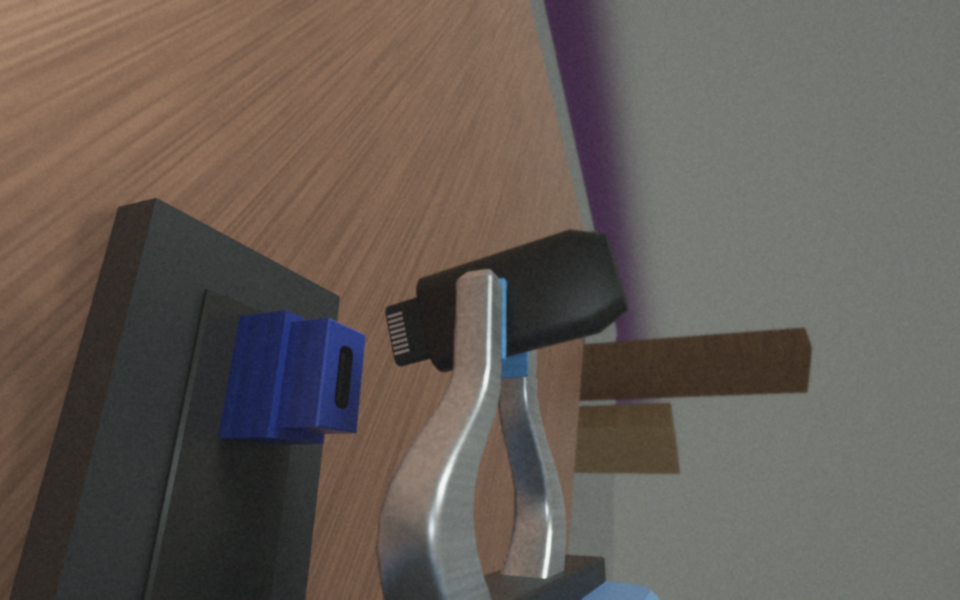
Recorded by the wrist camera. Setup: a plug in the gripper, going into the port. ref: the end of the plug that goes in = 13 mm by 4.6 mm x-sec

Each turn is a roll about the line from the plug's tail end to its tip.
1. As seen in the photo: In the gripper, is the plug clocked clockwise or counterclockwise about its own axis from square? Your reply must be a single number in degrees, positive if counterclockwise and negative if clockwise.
14
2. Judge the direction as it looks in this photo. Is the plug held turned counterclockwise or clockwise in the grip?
counterclockwise
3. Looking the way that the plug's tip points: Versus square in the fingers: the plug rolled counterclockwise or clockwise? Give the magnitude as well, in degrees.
counterclockwise, 14°
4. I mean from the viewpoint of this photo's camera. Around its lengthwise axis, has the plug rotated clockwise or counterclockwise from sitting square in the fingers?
counterclockwise
